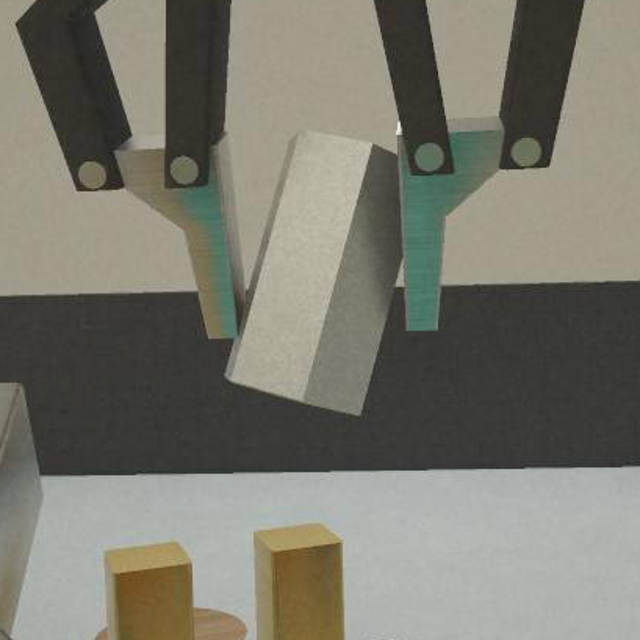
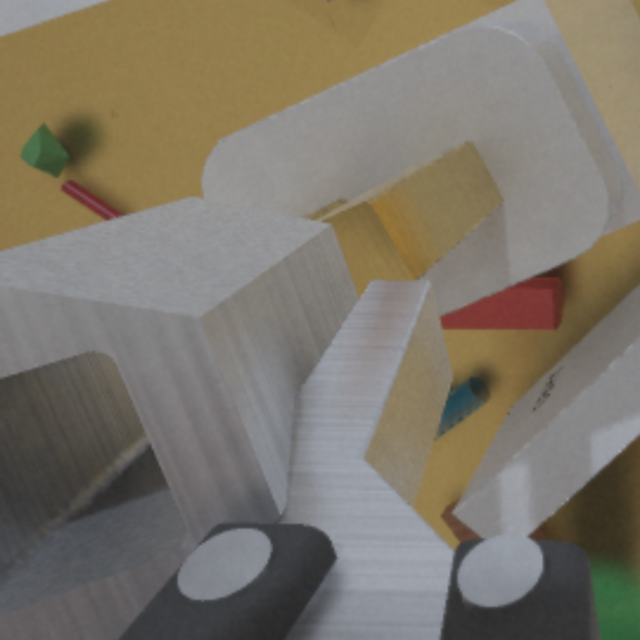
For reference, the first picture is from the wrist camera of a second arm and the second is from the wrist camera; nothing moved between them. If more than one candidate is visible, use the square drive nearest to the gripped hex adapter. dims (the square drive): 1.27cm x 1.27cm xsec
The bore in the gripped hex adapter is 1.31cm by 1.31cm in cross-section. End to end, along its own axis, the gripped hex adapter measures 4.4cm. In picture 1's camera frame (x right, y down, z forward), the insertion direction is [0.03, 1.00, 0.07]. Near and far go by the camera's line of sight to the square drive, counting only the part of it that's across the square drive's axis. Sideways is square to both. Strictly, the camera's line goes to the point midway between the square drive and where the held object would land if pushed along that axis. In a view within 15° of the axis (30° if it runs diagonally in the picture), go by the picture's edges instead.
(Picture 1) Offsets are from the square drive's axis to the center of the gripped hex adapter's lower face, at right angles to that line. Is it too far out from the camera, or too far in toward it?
Too far out from the camera, 2 mm.
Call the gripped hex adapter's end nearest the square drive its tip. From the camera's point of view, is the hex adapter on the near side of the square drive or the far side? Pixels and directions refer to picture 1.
The far side.
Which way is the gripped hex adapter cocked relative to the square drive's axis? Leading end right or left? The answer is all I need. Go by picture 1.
Left
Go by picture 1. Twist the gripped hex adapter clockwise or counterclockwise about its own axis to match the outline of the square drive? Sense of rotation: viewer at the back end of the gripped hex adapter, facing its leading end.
Counterclockwise
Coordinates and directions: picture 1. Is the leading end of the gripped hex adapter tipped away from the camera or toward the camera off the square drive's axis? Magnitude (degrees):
Toward, 6.5°
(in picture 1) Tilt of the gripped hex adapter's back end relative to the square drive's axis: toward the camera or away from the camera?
Away
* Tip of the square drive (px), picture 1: [297, 536]
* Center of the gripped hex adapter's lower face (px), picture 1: [290, 396]
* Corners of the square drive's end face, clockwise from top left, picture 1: [252, 531], [319, 522], [343, 542], [272, 551]
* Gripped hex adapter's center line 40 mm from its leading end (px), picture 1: [350, 175]
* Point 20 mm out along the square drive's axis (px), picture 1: [293, 422]
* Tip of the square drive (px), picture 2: [351, 260]
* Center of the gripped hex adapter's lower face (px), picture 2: [240, 316]
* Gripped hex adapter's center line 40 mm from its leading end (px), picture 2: [58, 463]
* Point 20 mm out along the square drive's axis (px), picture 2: [271, 318]
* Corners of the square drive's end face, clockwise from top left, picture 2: [284, 237], [368, 199], [417, 283], [334, 320]
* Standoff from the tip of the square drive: 24 mm
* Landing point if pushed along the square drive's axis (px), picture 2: [344, 246]
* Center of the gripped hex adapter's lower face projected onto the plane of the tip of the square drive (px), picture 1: [294, 533]
